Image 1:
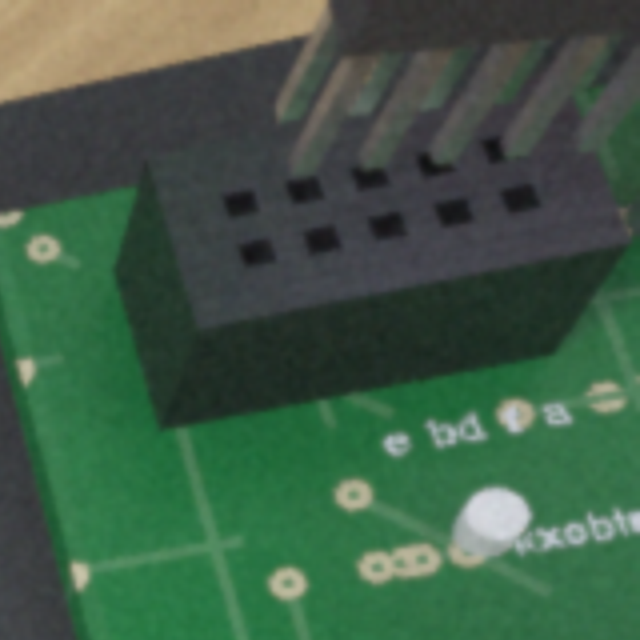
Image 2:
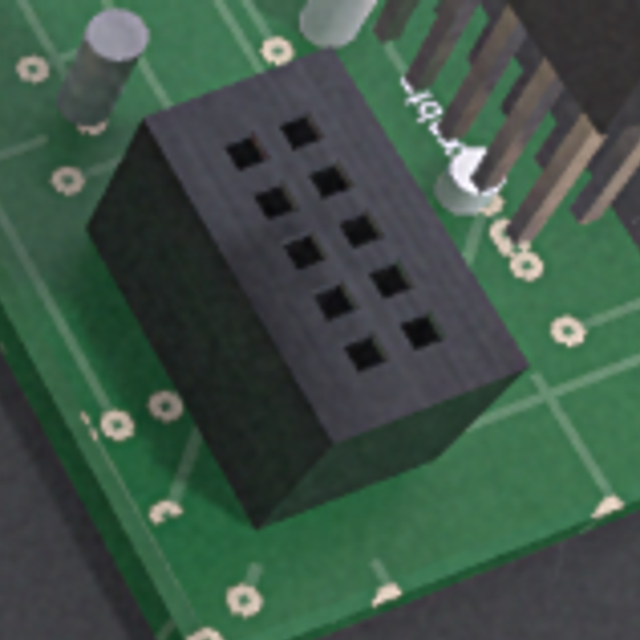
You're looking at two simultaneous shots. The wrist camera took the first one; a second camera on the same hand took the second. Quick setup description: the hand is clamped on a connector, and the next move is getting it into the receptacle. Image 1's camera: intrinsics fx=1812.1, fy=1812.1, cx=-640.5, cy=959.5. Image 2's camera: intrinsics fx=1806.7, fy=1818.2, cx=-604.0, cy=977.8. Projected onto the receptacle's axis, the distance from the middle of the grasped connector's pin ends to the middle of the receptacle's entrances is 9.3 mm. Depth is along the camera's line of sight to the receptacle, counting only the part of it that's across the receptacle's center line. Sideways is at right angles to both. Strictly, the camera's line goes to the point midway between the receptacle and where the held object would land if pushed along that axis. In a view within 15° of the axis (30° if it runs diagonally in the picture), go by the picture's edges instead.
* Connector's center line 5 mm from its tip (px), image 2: (530, 43)
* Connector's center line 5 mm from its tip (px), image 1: (482, 49)
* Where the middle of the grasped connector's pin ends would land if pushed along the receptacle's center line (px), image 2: (392, 235)
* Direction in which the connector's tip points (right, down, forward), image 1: [0.09, 0.33, 0.94]
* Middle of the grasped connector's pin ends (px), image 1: (434, 127)
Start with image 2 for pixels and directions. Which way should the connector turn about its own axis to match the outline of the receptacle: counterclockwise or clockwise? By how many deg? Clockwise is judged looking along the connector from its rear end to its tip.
Counterclockwise, 4°
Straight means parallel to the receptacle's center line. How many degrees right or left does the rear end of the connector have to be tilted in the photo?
6° right.
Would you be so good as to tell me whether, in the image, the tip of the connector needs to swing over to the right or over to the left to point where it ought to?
It needs to swing 6° over to the left.
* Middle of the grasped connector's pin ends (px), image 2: (482, 121)
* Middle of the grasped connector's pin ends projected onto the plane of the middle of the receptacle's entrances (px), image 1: (375, 247)
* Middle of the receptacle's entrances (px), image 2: (332, 238)
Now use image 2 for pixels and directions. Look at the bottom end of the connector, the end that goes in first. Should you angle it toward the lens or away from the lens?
away
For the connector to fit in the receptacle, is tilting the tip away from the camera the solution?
Yes
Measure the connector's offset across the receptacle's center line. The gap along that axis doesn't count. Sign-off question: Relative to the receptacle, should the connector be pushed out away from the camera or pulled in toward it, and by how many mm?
In toward the camera, 2.2 mm
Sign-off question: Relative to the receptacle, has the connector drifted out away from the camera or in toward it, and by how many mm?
Out away from the camera, 2.2 mm
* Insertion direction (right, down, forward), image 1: [0.19, 0.30, 0.93]
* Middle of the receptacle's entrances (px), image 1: (380, 198)
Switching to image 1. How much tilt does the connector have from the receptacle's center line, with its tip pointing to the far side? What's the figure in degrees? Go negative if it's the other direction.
-4
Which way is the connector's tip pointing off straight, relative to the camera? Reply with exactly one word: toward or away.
toward
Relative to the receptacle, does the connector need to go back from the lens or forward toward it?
Back from the lens, 3.2 mm.
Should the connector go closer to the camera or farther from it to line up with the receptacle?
Farther
